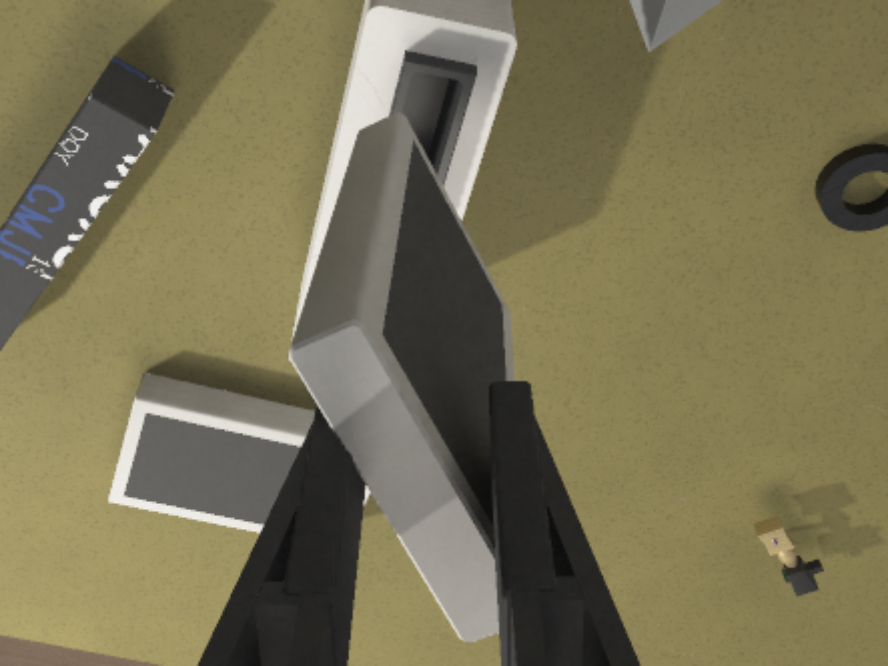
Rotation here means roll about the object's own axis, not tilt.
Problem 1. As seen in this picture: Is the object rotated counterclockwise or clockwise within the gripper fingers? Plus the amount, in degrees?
counterclockwise, 25.2°
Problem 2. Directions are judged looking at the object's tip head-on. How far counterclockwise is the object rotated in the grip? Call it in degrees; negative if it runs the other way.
-25.2
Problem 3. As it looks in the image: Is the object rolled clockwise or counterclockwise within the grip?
counterclockwise
